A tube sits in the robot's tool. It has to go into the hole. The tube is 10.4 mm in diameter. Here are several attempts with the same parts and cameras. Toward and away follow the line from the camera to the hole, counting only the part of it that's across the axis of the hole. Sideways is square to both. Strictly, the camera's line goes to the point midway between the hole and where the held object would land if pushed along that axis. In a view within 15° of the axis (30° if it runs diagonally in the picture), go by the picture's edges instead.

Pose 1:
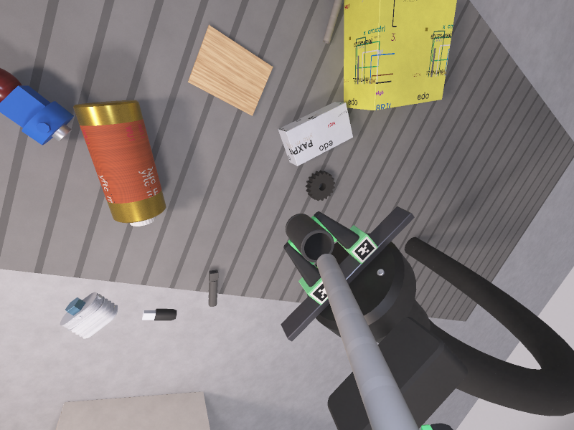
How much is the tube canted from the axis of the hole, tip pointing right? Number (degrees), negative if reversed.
10

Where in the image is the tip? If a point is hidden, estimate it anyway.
(326, 262)

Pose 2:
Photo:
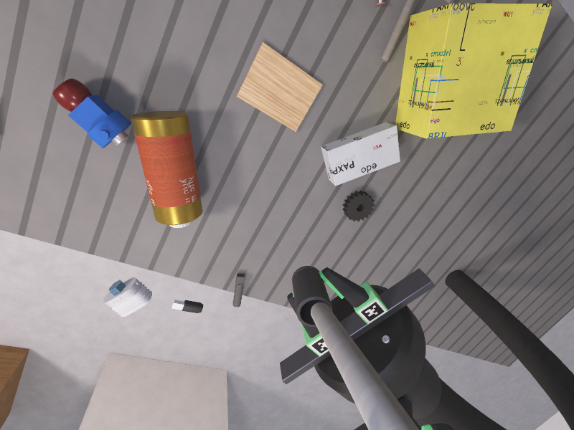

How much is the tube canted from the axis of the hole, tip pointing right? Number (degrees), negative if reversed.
-6

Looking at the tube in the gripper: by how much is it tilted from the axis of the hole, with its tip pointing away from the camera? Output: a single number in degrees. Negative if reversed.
18

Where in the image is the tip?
(320, 311)

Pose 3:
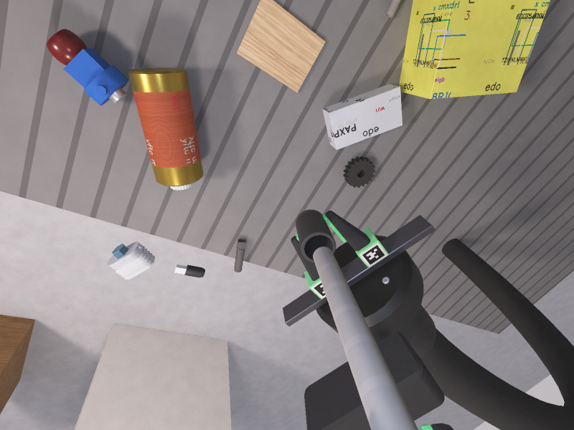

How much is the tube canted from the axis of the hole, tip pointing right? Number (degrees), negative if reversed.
-1

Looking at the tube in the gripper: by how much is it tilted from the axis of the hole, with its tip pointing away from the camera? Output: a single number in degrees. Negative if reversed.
1

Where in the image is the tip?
(322, 255)

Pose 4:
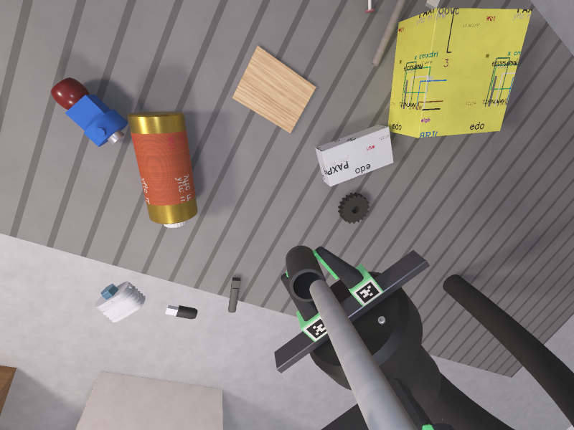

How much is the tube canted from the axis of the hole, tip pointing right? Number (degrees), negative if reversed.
-3

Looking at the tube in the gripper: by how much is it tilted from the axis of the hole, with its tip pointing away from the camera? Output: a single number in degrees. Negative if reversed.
6

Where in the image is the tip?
(319, 288)

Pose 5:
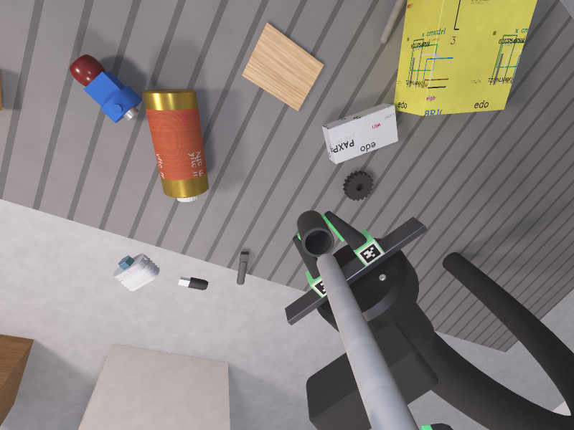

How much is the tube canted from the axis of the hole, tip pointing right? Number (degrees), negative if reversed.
0

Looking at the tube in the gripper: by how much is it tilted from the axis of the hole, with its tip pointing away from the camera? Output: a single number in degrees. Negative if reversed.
0

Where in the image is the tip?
(326, 262)

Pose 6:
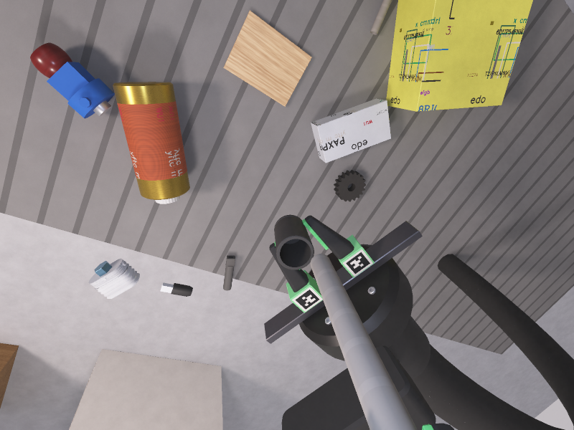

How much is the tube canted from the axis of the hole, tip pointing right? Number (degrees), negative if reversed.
-1

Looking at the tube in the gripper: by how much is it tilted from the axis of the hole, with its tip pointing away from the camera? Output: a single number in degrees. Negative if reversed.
0

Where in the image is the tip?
(320, 262)

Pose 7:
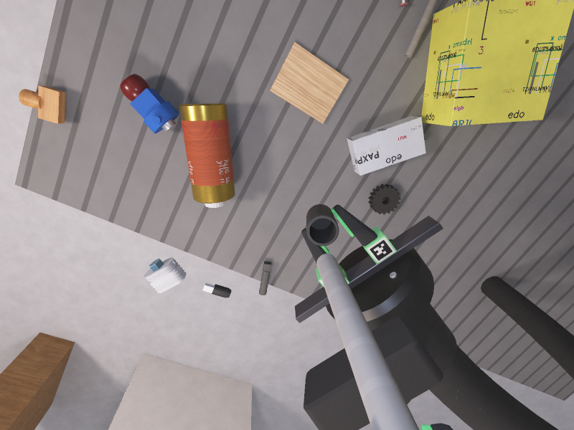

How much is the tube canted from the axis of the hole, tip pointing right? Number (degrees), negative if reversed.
-6

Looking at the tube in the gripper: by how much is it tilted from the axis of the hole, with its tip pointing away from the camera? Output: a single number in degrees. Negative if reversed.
-6

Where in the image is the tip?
(326, 262)

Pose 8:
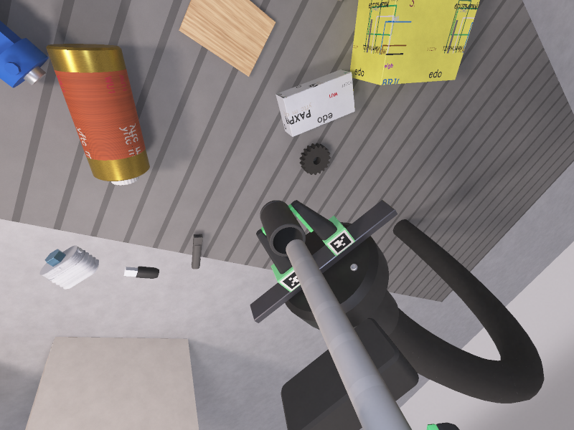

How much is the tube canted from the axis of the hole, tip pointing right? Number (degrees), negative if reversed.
0

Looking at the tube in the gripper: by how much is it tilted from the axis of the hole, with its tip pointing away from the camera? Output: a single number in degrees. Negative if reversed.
0

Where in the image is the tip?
(295, 248)
